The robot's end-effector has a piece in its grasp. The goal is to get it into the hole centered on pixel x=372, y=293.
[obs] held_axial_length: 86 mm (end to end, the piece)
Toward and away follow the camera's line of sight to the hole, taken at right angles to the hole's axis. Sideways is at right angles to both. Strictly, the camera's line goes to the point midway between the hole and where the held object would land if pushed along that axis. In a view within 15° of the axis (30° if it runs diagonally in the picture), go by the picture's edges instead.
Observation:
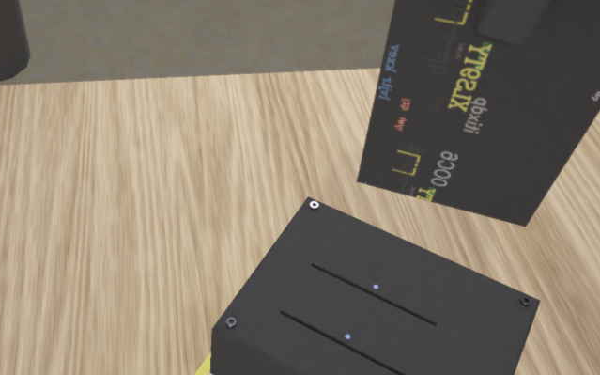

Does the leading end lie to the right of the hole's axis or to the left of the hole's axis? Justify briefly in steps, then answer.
Leading end at (438, 203), hole at (372, 293)
Gap along the axis ≈ 62.1 mm
Pushed straight in, it lands at (392, 307)
Its miss has a component of 24.5 px to the right
Scale that way ≈ 2.58 px/mm
Offset = 24.5 / 2.58 = 9.5 mm
Answer: right
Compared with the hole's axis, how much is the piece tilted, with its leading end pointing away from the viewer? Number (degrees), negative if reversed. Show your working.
If it were straight, the piece would be seen about 46° from end-on
It's seen about 38° from end-on
Its top leans 46 - 38 = 8° toward the viewer, so its leading end points away from the viewer
Answer: 8
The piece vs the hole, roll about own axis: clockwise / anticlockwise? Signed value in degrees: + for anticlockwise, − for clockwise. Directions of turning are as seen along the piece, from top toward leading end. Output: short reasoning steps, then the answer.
Across its leading end, its midline runs from (360, 182) to (520, 224)
Matched to the hole, that would run from (365, 172) to (517, 236)
So it's rolled about 10° anticlockwise
Answer: 10
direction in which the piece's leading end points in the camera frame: [0.06, 0.54, 0.84]
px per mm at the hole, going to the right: 2.5
